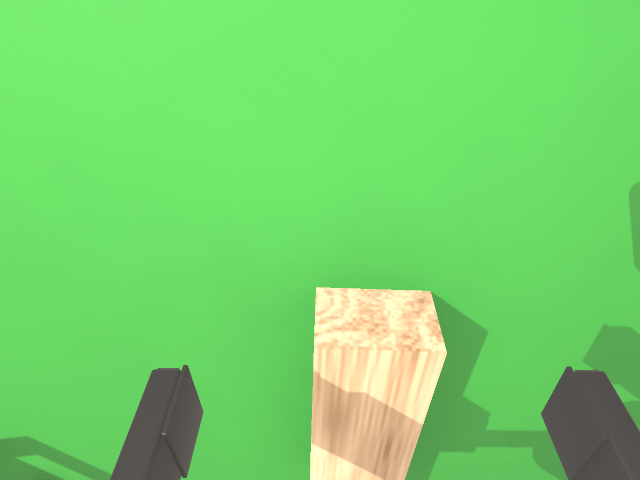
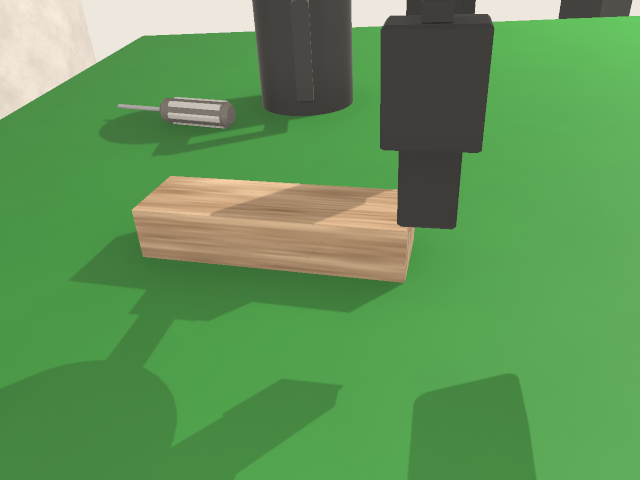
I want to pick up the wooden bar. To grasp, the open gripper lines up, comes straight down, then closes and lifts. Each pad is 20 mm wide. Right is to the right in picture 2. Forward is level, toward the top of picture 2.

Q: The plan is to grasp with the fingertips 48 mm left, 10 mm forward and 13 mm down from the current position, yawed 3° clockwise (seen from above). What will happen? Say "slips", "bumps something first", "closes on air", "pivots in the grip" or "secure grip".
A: closes on air
